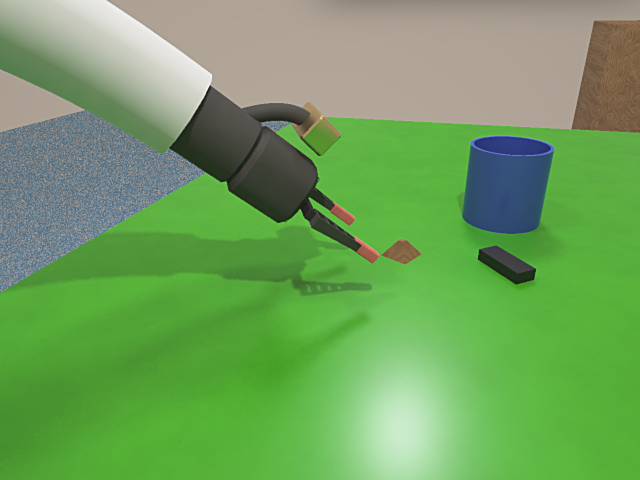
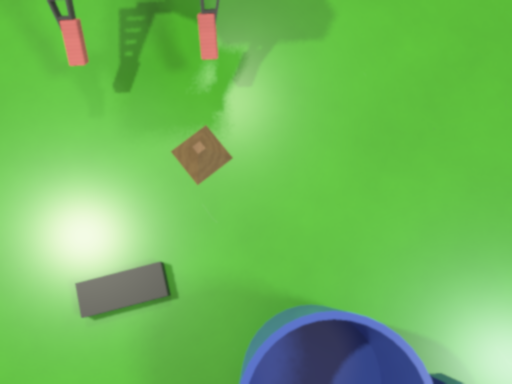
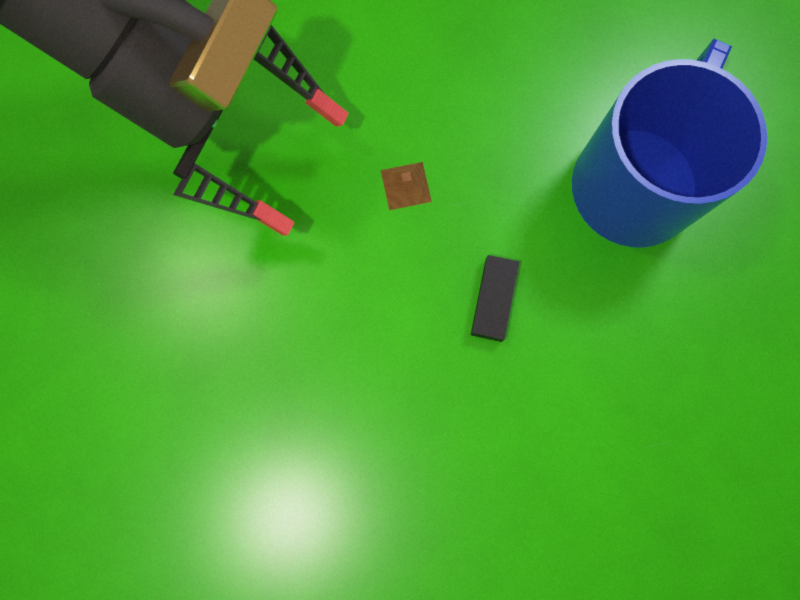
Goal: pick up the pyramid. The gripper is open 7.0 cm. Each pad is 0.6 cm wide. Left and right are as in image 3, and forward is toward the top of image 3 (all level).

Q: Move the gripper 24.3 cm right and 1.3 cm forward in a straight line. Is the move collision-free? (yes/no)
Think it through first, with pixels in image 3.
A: Path of the gripper's tip: [315, 173] to [697, 155]
Height above the table: 3.8 cm to 3.8 cm
After 17.5 cm, a finger hits the mug at [614, 111].
Answer: no
